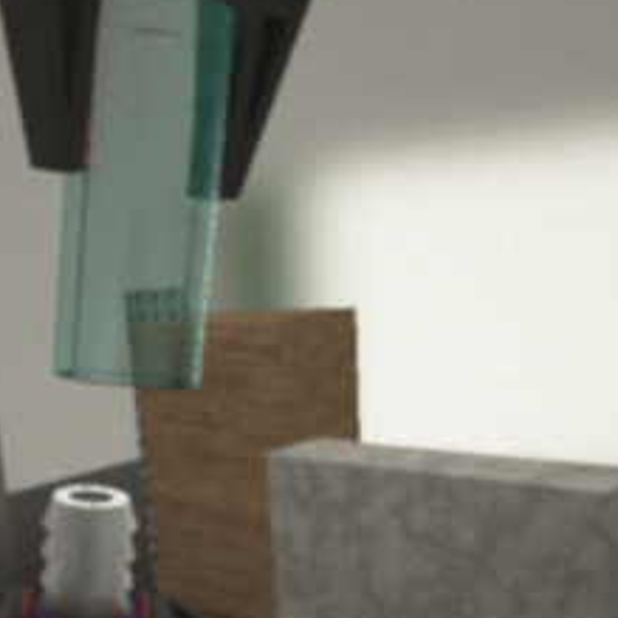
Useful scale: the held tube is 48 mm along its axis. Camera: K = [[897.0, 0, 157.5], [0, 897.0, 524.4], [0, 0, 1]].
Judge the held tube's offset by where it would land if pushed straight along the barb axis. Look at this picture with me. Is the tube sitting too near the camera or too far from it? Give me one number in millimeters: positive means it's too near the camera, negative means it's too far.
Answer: +7.0 mm
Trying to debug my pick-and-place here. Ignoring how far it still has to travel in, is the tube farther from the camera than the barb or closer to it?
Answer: Closer
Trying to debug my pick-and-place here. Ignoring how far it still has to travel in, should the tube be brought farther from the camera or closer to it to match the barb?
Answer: Farther
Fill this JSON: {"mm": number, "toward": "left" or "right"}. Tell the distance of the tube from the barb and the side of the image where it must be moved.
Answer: {"mm": 4.0, "toward": "left"}
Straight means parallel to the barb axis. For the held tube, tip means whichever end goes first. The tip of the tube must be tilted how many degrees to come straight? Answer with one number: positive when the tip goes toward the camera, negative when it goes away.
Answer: -3°
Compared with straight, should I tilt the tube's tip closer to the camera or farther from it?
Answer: Farther from the camera.
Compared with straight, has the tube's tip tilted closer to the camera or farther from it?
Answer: Closer to the camera.
